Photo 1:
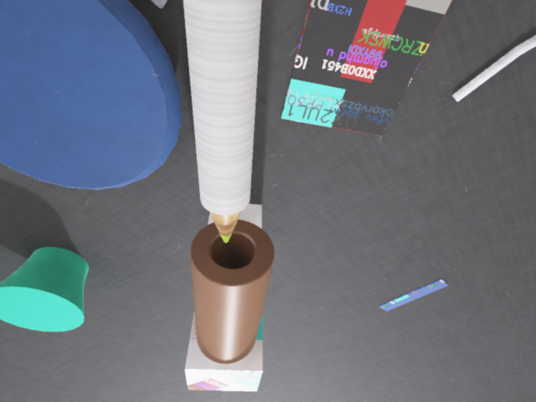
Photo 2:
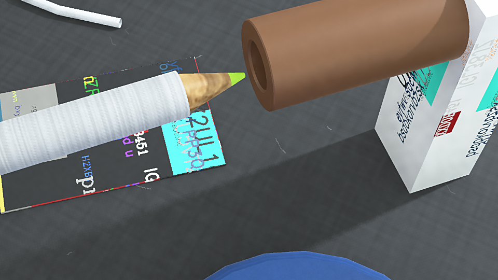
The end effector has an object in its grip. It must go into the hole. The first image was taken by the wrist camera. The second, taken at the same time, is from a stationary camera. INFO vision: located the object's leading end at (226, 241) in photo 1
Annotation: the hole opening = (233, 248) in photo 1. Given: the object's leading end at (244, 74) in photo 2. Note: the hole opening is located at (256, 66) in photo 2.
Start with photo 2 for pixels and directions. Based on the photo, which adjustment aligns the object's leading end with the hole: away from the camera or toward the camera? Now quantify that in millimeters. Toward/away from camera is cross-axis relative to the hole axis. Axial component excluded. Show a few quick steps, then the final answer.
Photo 2: leading end at (244, 74), hole at (256, 66)
Photo 1: leading end at (226, 241), hole at (233, 248)
Let g be the gap along the axis, d the offset away from photo 2's camera, and s the offset downward in photo 2
s ≈ 1.7 mm
In photo 2 it looks 4.7 mm out along the axis: 0.97 g + 0.24 d = 4.7
In photo 1 it looks -2.7 mm across the axis (right is positive): 0.59 d - 0.81 s = -2.7
Solving: g = 5.4 mm, d = -2.2 mm
Answer: away, 2.2 mm
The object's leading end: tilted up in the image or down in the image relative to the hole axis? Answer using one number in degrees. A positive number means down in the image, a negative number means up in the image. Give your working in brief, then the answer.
Leading end at (244, 74)
50 mm back along its center line: (97, 119)
If it were straight, that would be at (95, 115)
The difference has a component of 4.4 px down in the image
At about 3.18 px/mm, that's 4.4 / 3.18 = 1.4 mm
Its tail end leans asin(1.4 / 50) = 2° that way, so its leading end points up in the image
Answer: -2
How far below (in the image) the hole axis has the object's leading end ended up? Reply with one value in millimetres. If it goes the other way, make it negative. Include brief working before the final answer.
Leading end at (244, 74), hole at (256, 66)
Gap along the axis ≈ 5.4 mm
Pushed straight in, it lands at (259, 70)
Its miss has a component of 5.2 px down in the image
Scale that way ≈ 3.02 px/mm
Offset = 5.2 / 3.02 = 1.7 mm
Answer: +1.7
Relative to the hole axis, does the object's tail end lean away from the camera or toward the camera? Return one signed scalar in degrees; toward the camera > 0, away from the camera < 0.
+1
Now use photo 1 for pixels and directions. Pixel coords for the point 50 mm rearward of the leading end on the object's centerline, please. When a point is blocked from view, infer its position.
(224, 117)
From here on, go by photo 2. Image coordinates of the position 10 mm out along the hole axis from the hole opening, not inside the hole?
(228, 73)
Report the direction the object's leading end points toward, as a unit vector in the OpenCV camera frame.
[0.93, -0.30, 0.23]
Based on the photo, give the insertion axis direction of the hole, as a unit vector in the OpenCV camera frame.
[0.94, -0.27, 0.21]
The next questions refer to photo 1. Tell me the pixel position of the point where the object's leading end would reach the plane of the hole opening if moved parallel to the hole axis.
(225, 250)
